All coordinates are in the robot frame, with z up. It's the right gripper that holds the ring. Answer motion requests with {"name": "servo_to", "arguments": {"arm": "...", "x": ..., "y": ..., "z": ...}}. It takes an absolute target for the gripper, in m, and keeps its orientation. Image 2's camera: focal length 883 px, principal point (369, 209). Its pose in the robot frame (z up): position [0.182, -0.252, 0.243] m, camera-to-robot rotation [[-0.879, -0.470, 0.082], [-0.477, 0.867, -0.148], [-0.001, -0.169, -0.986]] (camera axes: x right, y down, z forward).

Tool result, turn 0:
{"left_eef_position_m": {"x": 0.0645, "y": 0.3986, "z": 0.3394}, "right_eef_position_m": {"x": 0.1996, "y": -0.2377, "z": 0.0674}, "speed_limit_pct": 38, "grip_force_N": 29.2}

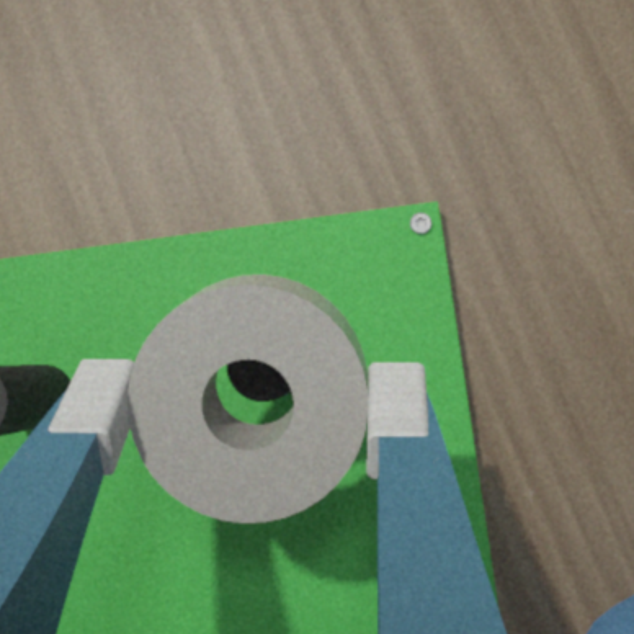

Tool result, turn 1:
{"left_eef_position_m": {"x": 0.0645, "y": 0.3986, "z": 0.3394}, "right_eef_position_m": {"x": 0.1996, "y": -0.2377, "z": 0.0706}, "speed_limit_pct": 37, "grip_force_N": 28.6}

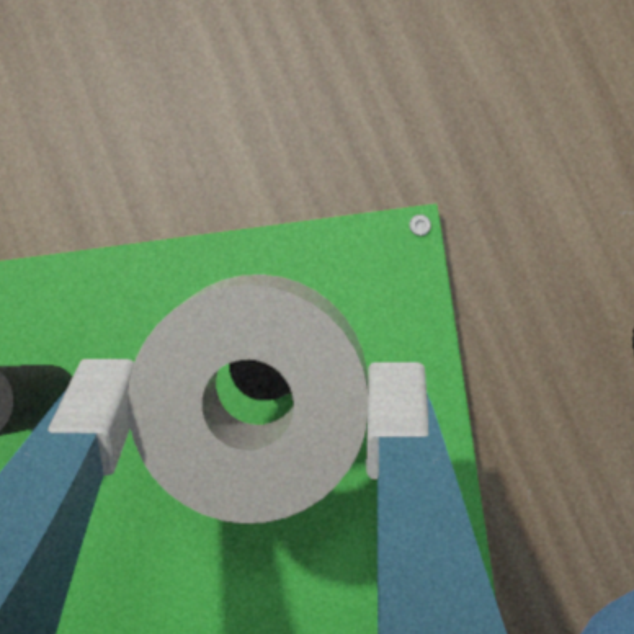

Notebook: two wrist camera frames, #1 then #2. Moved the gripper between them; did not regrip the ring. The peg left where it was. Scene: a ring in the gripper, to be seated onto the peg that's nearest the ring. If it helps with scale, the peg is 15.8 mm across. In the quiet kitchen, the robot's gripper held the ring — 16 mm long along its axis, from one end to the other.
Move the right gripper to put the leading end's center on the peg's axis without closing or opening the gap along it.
{"name": "servo_to", "arguments": {"arm": "right", "x": 0.2015, "y": -0.2410, "z": 0.0706}}
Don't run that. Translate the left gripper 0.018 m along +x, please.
{"name": "servo_to", "arguments": {"arm": "left", "x": 0.0825, "y": 0.3986, "z": 0.3394}}
